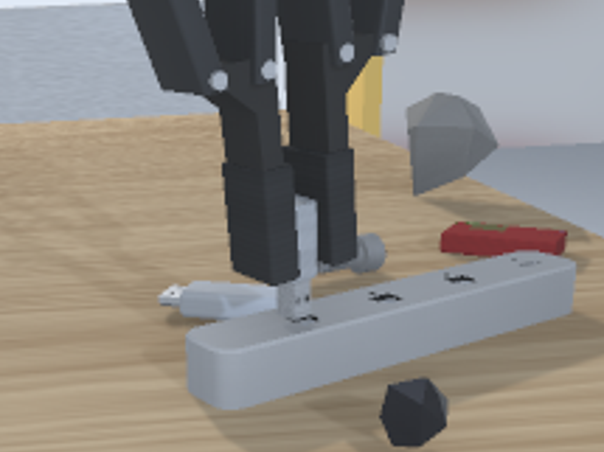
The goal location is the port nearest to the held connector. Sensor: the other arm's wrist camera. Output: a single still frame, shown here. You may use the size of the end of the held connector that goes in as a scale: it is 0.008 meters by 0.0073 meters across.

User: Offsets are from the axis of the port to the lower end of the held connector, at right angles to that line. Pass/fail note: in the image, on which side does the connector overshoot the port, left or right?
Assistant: Left
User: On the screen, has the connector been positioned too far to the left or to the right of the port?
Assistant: It has been positioned too far to the left.
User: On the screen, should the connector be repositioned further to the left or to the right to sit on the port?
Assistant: It should be repositioned further to the right.
